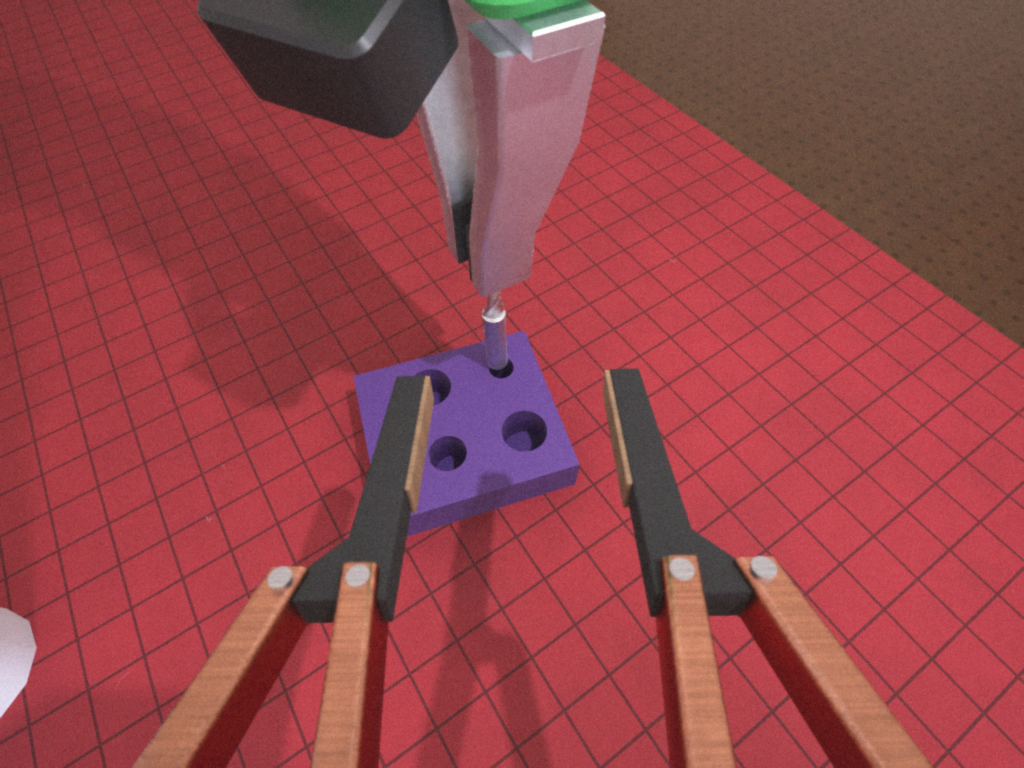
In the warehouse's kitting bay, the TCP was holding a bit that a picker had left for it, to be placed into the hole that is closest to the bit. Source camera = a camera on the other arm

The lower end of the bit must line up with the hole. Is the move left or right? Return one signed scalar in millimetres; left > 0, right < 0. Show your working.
Lower end at (497, 362), hole at (501, 367)
Gap along the axis ≈ 1.3 mm
Pushed straight in, it lands at (497, 363)
Its miss has a component of 3.7 px left
Scale that way ≈ 1.9 px/mm
Offset = 3.7 / 1.9 = 1.9 mm
Final answer: -1.9

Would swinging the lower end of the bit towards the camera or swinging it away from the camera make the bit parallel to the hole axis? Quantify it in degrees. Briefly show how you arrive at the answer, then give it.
If it were straight, the bit would be seen about 34° from end-on
It's seen about 34° from end-on
Its rear end leans 34 - 34 = 0°
Final answer: 0°

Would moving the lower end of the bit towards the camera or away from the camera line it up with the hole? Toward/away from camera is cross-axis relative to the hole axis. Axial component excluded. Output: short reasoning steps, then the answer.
Lower end at (497, 362), hole at (501, 367)
Gap along the axis ≈ 1.3 mm
Pushed straight in, it lands at (497, 363)
Its miss has a component of 4.5 px away from the camera
Scale that way ≈ 1.59 px/mm
Offset = 4.5 / 1.59 = 2.8 mm
Final answer: Towards

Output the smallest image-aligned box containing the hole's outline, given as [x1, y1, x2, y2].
[488, 357, 513, 378]

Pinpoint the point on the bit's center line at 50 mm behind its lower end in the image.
(492, 300)

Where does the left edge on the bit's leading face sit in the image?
(488, 362)

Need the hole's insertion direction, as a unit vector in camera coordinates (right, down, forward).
[0.02, 0.53, 0.85]

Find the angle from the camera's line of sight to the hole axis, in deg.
33°

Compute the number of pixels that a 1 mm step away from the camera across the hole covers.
1.6

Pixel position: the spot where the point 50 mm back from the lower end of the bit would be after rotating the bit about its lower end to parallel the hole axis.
(492, 300)
